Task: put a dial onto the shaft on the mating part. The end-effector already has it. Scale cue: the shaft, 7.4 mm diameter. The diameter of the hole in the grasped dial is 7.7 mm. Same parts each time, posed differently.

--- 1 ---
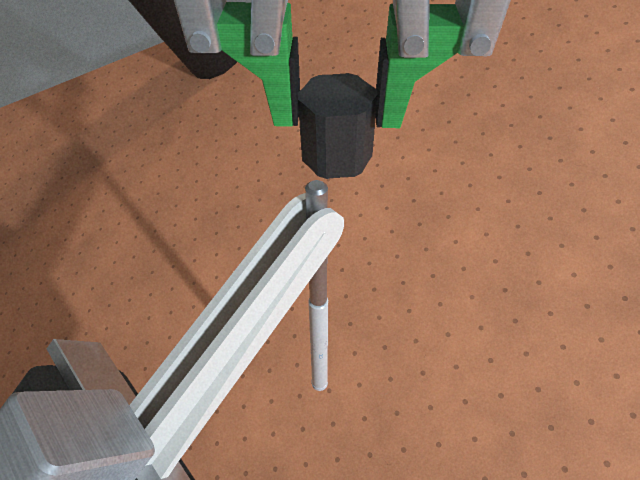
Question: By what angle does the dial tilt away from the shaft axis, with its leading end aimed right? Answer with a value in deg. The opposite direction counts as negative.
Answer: 1
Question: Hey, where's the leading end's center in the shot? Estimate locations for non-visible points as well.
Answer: (336, 156)
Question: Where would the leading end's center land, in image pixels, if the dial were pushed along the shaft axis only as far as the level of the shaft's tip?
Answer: (336, 185)

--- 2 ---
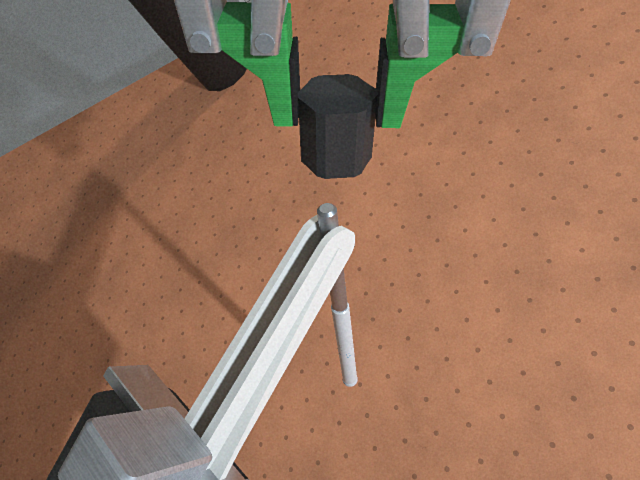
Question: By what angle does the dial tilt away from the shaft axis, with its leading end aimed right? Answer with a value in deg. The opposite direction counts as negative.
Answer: -6
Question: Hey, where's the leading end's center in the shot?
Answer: (336, 157)
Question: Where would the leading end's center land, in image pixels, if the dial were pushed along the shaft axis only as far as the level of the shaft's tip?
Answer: (342, 222)

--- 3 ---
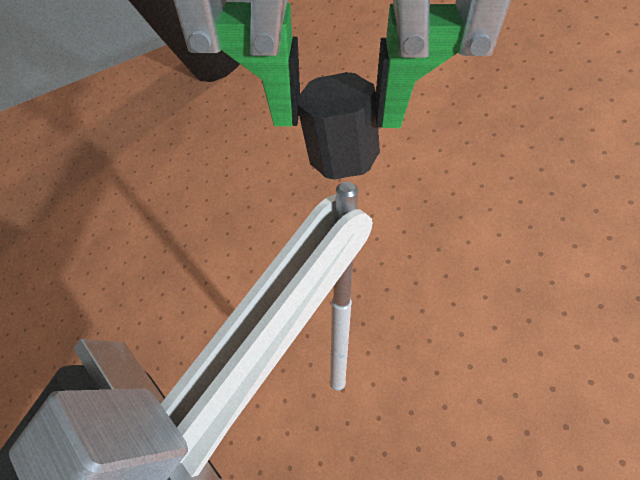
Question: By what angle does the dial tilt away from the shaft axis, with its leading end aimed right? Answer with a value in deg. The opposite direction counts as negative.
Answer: 8
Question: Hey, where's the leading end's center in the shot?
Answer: (344, 156)
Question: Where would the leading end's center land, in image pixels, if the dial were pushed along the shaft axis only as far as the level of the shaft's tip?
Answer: (343, 189)

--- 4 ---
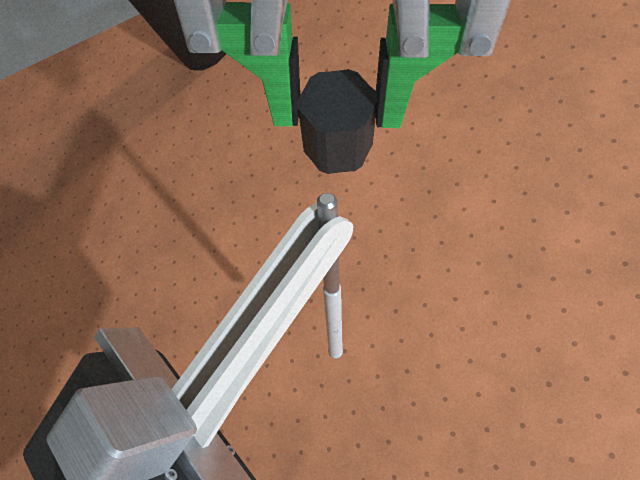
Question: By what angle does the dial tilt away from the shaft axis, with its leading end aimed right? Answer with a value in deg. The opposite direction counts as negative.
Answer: 0
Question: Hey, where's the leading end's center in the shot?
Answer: (337, 145)
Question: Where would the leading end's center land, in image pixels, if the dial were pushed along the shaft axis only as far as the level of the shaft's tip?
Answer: (338, 197)

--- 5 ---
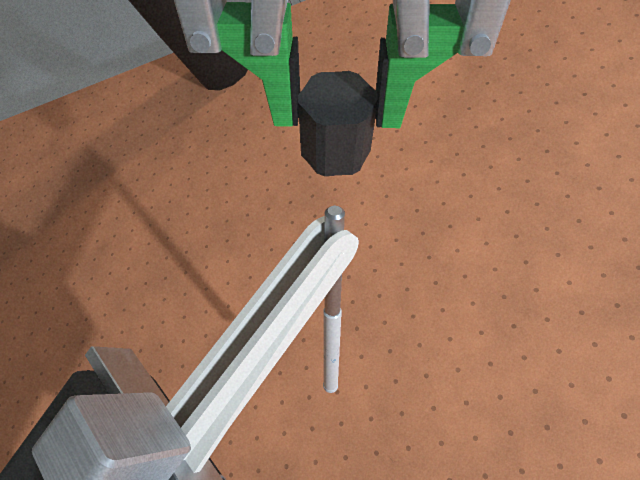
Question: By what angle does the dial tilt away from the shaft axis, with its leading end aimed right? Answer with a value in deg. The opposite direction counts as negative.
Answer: -1
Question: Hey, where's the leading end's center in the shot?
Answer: (335, 150)
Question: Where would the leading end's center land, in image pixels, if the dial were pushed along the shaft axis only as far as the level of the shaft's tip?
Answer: (333, 218)
